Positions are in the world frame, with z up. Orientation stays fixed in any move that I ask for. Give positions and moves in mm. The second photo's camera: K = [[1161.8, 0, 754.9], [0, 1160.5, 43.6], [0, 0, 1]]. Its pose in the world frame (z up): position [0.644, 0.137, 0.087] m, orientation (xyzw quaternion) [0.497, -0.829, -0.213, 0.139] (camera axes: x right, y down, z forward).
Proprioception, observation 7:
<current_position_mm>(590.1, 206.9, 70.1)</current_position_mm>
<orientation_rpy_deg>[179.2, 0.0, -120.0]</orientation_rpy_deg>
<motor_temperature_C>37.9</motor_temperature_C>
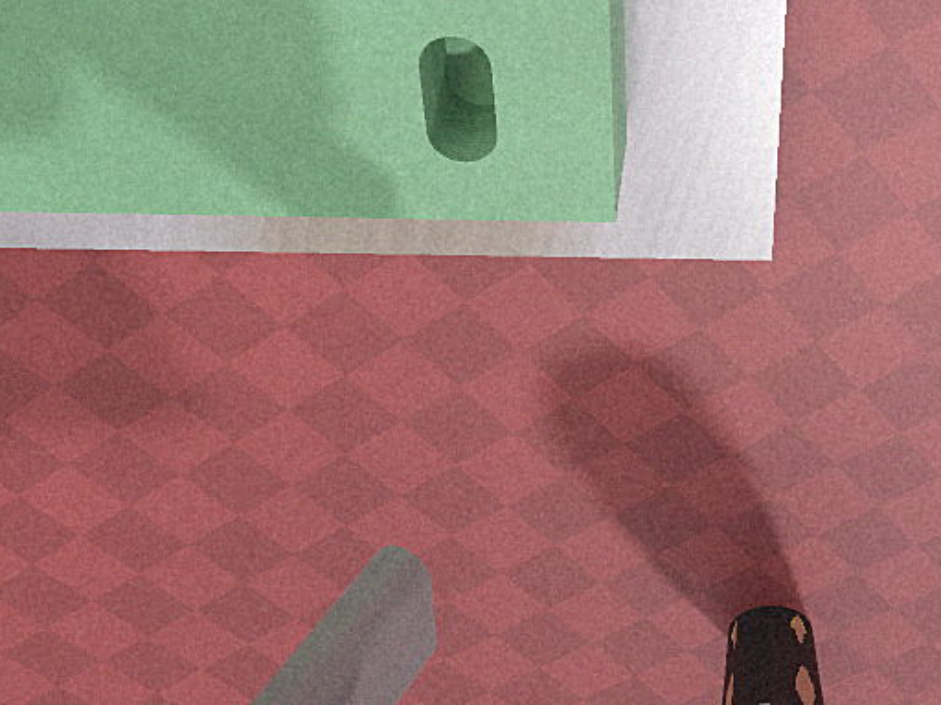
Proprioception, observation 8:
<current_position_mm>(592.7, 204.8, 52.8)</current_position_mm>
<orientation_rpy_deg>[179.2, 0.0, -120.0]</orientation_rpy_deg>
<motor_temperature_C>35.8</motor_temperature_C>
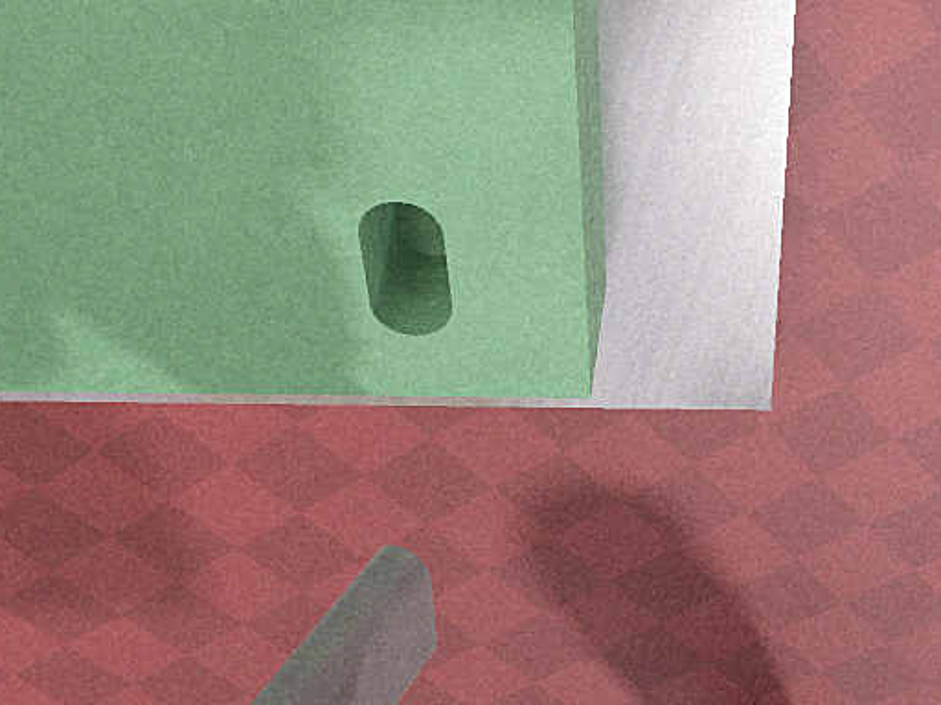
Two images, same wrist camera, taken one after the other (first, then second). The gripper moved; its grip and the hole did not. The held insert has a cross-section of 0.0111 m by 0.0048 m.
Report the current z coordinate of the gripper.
52.8
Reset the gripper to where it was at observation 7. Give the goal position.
(590.1, 206.9, 70.1)
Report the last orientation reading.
[179.2, 0.0, -120.0]
